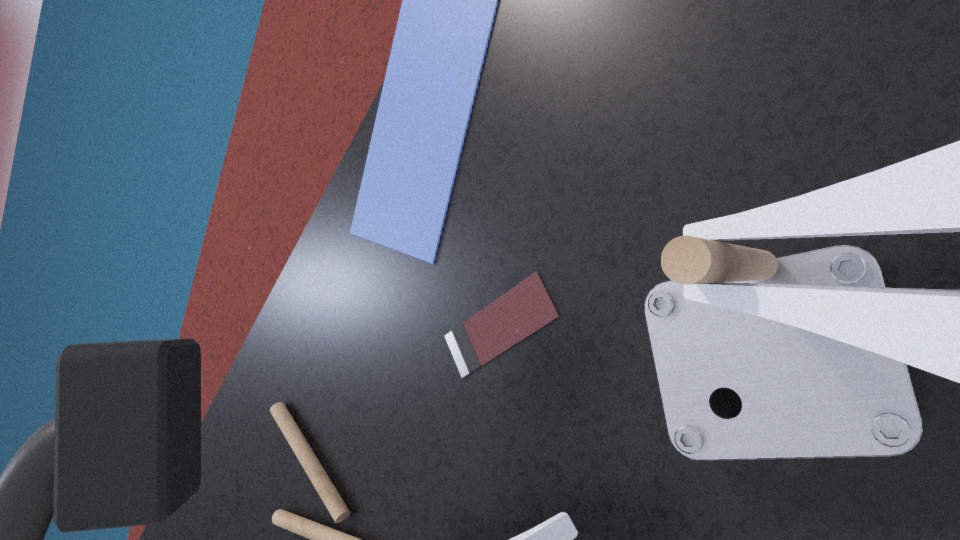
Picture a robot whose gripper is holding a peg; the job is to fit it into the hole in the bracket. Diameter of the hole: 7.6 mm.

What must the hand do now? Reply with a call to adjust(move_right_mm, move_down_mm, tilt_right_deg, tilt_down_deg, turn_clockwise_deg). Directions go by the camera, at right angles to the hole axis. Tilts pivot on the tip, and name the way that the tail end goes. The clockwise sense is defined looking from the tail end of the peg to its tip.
adjust(-9.0, 33.1, -2, -3, 0)
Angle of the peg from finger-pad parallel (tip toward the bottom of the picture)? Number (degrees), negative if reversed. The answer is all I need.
1
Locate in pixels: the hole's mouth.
(725, 403)
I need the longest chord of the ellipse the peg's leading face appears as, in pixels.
33
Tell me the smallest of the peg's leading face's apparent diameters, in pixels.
30
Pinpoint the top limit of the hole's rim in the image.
(724, 387)
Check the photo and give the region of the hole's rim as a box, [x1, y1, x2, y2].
[709, 387, 742, 419]
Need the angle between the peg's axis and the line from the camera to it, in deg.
9
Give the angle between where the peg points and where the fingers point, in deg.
63
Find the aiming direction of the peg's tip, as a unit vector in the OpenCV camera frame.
[0.57, 0.00, 0.82]
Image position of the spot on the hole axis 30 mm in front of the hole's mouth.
(686, 422)
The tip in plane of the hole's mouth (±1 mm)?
yes
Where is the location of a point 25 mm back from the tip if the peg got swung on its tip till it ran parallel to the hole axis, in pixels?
(734, 257)
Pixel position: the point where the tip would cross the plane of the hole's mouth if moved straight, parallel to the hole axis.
(761, 265)
